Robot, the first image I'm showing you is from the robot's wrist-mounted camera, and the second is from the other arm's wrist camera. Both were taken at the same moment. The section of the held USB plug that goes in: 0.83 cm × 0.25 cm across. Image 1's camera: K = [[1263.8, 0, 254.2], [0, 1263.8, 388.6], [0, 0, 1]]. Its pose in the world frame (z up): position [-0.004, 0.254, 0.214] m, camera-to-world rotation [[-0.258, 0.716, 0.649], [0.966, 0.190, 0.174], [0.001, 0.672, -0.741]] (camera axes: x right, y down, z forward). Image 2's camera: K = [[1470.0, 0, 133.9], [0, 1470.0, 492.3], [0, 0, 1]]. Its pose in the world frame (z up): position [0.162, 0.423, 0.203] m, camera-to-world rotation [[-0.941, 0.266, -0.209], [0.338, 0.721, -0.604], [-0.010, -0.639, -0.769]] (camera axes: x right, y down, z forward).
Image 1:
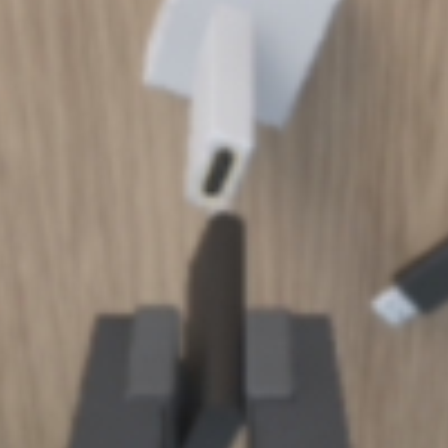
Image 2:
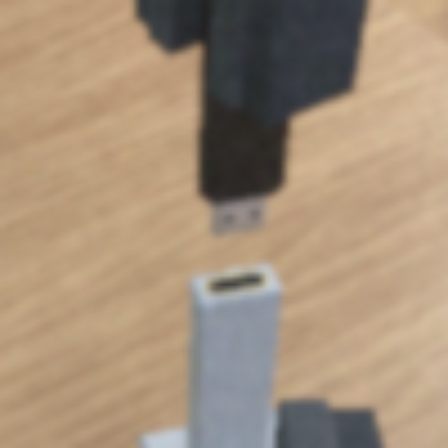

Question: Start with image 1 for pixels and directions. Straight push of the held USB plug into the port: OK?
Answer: Yes. It's lined up and straight, so guide it straight in.

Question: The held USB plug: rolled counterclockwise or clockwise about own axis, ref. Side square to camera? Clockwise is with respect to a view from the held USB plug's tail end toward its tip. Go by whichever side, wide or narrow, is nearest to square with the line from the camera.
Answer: Clockwise

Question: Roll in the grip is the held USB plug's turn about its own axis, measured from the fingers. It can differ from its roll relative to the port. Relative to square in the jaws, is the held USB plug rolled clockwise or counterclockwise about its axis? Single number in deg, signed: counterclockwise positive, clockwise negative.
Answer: -19.6
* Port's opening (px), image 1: [218, 173]
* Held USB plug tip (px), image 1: [217, 216]
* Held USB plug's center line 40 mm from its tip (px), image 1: [211, 412]
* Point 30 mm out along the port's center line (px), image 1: [213, 301]
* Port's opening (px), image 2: [236, 283]
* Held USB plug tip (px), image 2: [238, 228]
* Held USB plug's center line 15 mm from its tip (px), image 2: [243, 141]
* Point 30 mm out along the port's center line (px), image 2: [246, 112]
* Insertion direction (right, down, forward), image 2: [0.01, 0.64, 0.77]
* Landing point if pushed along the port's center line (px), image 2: [235, 284]
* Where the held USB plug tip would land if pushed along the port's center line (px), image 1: [219, 175]
